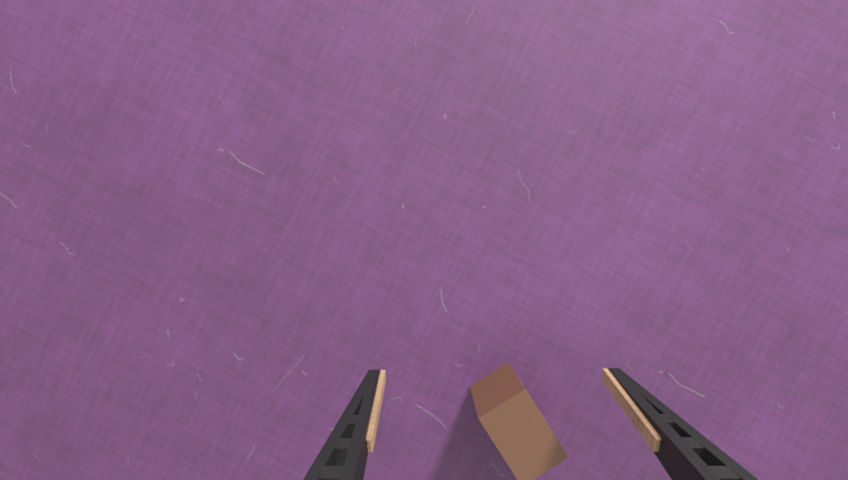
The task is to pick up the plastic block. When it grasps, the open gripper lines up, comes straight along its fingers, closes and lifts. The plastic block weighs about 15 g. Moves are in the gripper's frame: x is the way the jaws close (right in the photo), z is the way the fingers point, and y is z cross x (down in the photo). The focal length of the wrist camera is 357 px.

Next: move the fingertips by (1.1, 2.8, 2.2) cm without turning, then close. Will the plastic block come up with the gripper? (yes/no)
yes

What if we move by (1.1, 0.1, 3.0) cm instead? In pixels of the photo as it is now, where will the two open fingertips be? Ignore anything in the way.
(420, 332) and (594, 330)

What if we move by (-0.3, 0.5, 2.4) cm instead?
(385, 348) and (564, 347)

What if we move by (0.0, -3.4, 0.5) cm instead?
(382, 275) and (605, 273)

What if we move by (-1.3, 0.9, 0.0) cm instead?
(350, 397) and (560, 396)

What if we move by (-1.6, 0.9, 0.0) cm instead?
(341, 397) and (552, 396)

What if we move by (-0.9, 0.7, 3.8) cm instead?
(377, 334) and (539, 332)

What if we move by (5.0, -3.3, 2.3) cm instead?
(522, 258) and (719, 255)

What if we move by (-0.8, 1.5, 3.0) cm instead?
(376, 360) and (545, 359)
